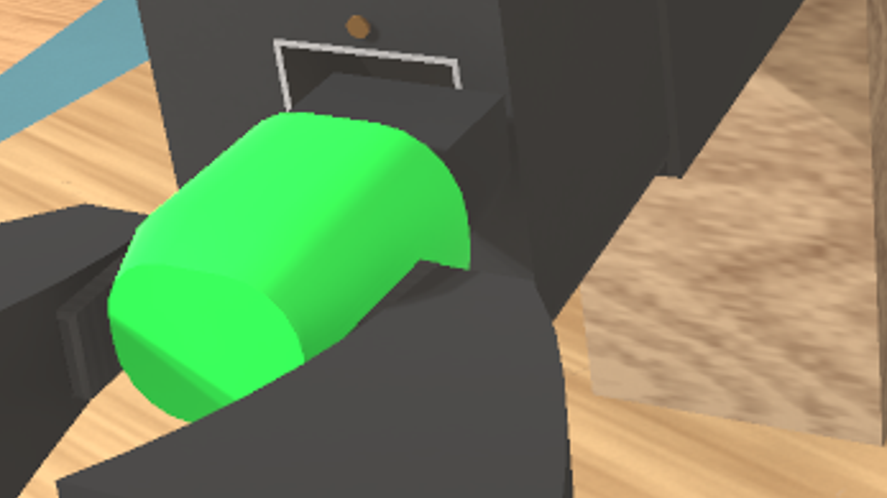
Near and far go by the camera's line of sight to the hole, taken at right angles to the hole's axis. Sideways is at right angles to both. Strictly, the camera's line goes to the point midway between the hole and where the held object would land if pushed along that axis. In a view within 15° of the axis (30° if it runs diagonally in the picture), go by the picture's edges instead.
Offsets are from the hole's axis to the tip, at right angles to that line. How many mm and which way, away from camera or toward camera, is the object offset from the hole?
4 mm toward the camera.

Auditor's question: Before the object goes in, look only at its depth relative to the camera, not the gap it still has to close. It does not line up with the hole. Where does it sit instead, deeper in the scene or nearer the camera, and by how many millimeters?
Nearer the camera, 4 mm

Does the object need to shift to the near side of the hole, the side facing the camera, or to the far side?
far

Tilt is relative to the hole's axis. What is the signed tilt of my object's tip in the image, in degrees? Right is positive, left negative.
4°

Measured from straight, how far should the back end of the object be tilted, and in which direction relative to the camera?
2°, away from the camera

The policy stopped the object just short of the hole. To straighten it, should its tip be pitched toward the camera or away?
Its tip should be pitched toward the camera.

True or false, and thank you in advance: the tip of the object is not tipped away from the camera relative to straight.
False

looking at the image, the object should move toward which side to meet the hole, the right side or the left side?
the left side
